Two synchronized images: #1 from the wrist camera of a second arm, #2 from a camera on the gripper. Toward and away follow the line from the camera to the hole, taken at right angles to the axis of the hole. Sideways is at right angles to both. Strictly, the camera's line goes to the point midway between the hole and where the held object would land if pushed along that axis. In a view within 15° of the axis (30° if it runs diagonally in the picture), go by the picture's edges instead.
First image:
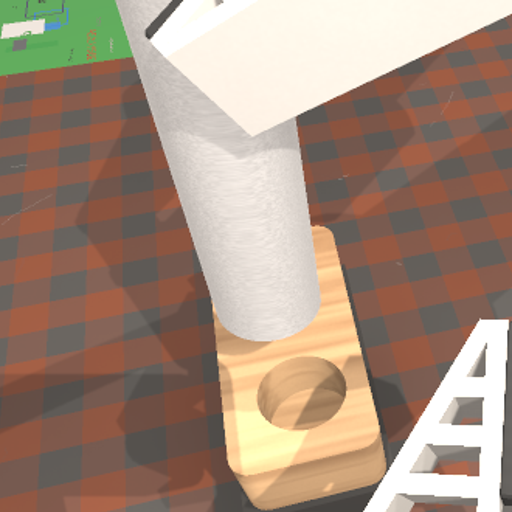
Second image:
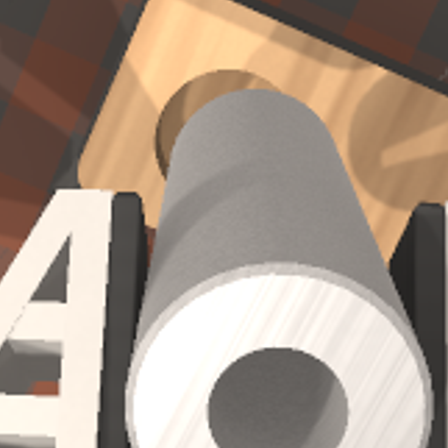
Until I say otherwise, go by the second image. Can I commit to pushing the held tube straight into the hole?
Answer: Not yet. Swing the held tube's rear end 5° toward the top of the picture, pivoting on its leading end. Move the held tube 3.3 mm to the left and 0.6 mm toward the top of the picture. Then guide it straight in.
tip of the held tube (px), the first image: (269, 302)
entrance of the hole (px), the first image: (301, 392)
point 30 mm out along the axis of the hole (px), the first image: (275, 313)
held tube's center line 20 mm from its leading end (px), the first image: (252, 228)
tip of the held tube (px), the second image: (253, 173)
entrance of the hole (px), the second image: (227, 142)
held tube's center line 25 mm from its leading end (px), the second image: (258, 220)
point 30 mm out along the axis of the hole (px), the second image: (227, 168)
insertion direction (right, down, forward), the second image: [0.10, -0.21, 0.97]
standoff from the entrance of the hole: 30.2 mm
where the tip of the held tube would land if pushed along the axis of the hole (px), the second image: (250, 147)
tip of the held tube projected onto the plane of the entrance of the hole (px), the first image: (296, 381)

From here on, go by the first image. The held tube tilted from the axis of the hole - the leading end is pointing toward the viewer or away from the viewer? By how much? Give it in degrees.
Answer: 2° toward

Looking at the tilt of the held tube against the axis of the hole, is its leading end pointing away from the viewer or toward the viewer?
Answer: toward
